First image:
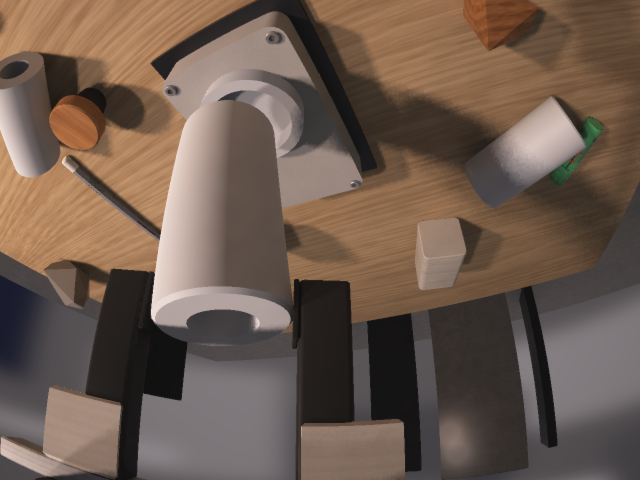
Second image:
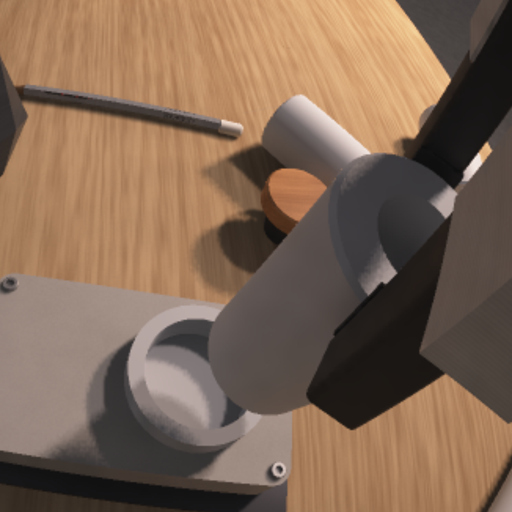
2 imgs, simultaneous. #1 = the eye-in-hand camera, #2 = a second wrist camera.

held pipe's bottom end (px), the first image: (228, 140)
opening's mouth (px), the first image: (249, 124)
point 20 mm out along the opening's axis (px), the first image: (243, 154)
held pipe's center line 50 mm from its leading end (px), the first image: (222, 243)
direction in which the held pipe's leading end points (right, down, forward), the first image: [-0.14, -0.81, 0.57]
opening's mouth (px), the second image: (202, 372)
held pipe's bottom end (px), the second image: (267, 352)
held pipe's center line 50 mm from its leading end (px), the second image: (352, 293)
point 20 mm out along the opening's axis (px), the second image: (219, 347)
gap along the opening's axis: 25 mm
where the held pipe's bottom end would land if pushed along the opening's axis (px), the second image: (239, 382)
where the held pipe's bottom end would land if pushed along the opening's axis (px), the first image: (238, 103)

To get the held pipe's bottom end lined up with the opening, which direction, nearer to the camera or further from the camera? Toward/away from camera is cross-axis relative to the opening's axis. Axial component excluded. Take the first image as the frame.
further

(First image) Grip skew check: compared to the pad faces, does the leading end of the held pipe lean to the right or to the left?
left

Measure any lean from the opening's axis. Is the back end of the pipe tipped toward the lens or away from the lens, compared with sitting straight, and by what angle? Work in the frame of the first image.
Toward the lens, 7°

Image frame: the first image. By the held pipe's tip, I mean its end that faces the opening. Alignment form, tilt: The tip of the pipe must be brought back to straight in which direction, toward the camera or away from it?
The tip must be brought back 7° toward the camera.

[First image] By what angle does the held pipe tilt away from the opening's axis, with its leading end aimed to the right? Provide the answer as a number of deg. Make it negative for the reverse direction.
-6

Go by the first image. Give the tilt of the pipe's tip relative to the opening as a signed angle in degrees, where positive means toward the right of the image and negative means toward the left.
-6°

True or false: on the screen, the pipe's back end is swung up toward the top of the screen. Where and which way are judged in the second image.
False
